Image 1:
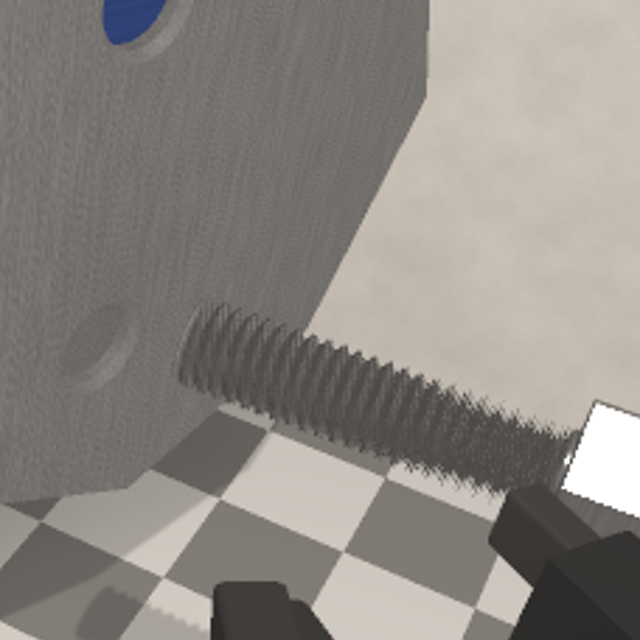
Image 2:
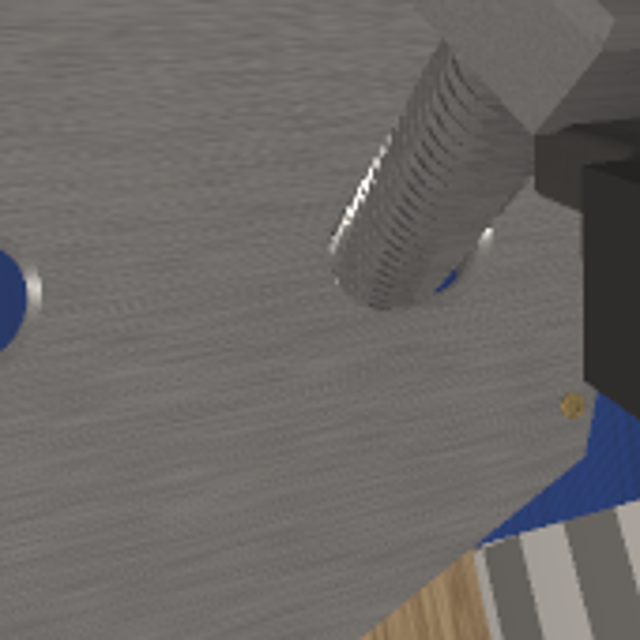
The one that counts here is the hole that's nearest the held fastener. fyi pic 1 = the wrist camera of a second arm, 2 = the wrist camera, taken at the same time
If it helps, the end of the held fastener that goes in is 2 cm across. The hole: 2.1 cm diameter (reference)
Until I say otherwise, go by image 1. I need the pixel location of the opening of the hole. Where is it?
x=100, y=347
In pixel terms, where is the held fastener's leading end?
x=191, y=339
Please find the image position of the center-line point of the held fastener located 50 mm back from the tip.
x=423, y=425
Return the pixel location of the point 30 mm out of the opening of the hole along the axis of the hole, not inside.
x=193, y=417
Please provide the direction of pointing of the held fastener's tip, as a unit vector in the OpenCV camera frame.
[-0.88, -0.36, 0.31]
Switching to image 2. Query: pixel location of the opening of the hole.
x=432, y=239
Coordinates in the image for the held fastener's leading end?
x=385, y=255
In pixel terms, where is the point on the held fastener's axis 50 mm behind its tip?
x=485, y=115
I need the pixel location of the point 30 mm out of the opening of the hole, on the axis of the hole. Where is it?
x=496, y=238
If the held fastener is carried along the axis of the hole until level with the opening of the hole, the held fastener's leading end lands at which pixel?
x=341, y=254
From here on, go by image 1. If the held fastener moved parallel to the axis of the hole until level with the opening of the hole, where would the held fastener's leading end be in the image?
x=108, y=282
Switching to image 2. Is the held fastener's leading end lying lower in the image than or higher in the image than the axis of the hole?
Lower
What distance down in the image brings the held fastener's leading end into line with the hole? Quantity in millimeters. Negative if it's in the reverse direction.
-3
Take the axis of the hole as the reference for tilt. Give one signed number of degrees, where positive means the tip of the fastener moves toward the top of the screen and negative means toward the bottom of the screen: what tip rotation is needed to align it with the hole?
21
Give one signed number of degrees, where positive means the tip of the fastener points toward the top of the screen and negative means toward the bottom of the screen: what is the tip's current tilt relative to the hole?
-21
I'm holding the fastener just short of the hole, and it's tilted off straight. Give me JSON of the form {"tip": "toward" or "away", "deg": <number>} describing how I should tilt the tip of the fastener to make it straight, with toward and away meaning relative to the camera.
{"tip": "toward", "deg": 3}
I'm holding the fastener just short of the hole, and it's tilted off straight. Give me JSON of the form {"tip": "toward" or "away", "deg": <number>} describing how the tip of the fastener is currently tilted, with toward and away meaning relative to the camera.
{"tip": "away", "deg": 3}
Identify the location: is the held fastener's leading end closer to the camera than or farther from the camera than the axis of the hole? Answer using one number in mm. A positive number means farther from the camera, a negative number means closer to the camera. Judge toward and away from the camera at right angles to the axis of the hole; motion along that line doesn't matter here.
-18
